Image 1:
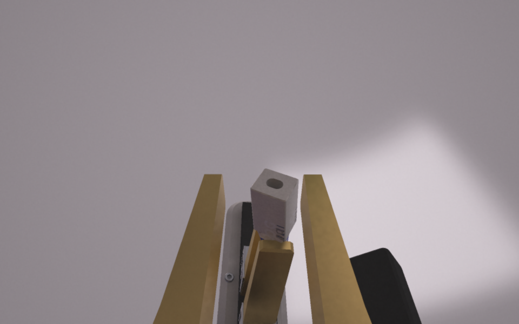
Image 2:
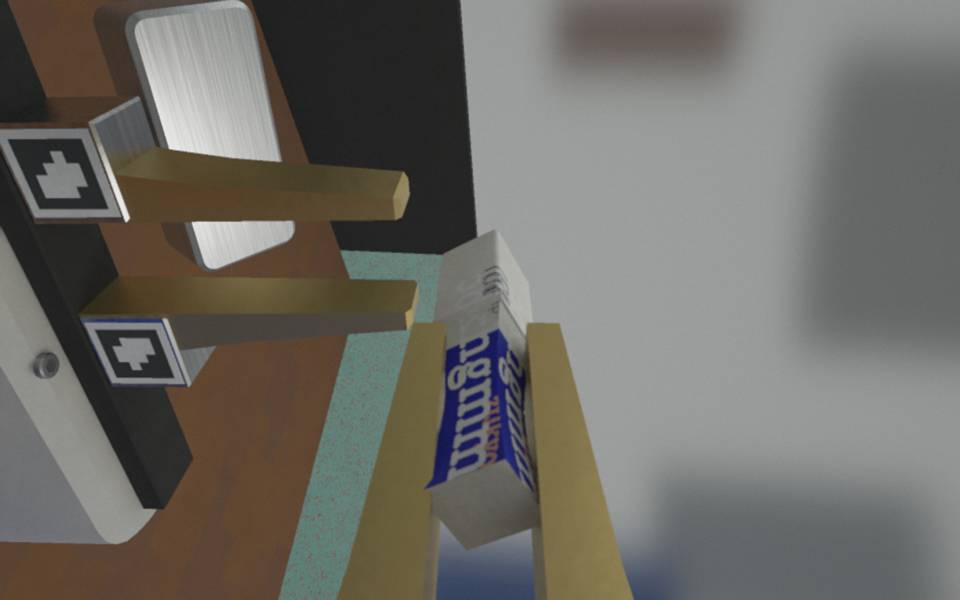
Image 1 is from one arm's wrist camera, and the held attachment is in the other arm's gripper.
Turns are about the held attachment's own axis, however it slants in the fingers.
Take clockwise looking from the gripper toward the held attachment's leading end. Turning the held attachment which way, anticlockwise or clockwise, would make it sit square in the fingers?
Clockwise

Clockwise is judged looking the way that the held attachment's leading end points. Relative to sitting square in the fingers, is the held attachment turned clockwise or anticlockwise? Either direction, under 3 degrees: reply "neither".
Anticlockwise
